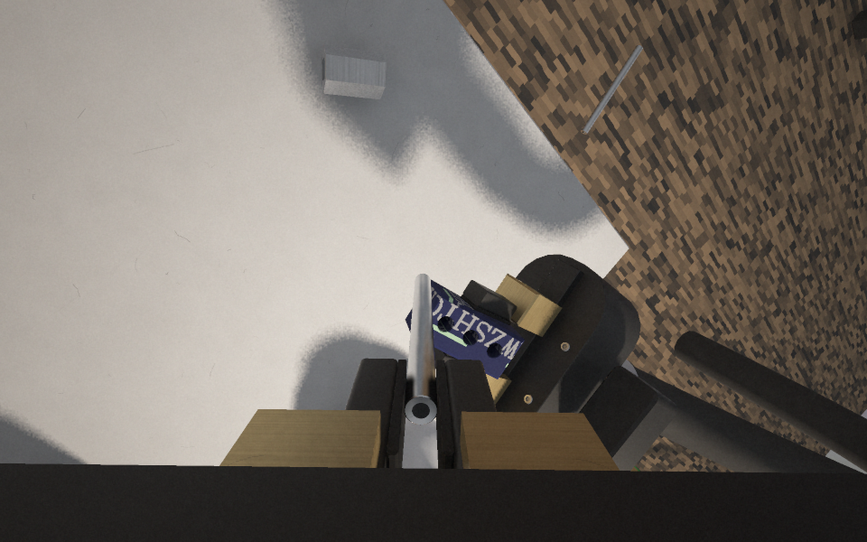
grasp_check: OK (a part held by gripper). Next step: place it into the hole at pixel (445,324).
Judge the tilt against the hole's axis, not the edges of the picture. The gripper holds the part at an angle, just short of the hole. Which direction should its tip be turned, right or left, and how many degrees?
Left, 11 degrees

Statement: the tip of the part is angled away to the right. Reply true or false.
true

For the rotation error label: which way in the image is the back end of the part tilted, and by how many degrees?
Left, 11°

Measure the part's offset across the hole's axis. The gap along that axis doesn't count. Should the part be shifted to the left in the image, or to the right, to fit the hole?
It should be shifted to the right.

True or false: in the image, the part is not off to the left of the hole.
False

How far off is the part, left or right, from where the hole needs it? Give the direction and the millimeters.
10.3 mm left

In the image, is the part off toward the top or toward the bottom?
Top

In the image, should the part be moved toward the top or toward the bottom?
Bottom
